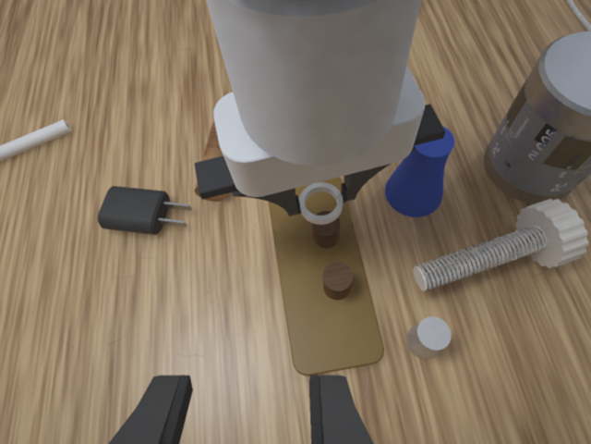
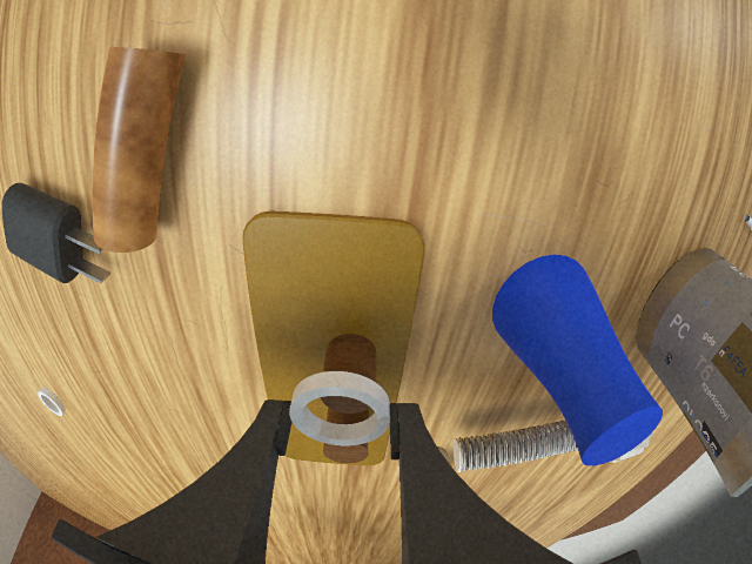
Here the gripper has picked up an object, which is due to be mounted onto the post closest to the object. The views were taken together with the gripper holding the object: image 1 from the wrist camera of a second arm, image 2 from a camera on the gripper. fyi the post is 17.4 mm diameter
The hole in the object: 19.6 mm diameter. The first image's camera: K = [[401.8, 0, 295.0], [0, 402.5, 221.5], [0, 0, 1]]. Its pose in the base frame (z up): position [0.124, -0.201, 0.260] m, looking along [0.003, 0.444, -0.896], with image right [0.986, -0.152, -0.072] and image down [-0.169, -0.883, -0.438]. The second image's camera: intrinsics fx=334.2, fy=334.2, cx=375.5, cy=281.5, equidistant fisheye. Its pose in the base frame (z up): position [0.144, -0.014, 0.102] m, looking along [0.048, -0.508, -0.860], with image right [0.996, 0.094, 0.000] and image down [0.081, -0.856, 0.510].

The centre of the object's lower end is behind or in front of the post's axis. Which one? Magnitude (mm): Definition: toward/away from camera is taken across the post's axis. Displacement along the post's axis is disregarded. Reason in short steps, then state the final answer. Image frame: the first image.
The first image: leading end at (320, 205), post at (326, 223)
The second image: leading end at (340, 403), post at (347, 396)
Let g be the gap along the axis, d the offset away from the first image's camera, and s the offset to the right in the first image
s ≈ -2.9 mm
In the first image it looks 10.7 mm out along the axis: 0.44 g + 0.9 d + 0.01 s = 10.7
In the second image it looks 2.1 mm out along the axis: 0.77 g - 0.63 d + 0.1 s = 2.1
Solving: g = 9.2 mm, d = 7.4 mm
Answer: behind, 7.4 mm
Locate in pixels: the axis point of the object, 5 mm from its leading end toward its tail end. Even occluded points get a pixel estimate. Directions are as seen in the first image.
(320, 201)
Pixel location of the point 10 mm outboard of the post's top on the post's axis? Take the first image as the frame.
(326, 215)
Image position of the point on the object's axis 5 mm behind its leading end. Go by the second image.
(339, 418)
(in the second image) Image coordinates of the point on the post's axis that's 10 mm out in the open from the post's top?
(345, 423)
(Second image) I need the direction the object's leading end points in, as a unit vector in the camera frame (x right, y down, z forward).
[0.00, -0.50, 0.86]
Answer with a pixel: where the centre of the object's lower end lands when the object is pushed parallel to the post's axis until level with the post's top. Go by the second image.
(343, 379)
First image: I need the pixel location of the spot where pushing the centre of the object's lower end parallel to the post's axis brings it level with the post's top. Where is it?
(321, 212)
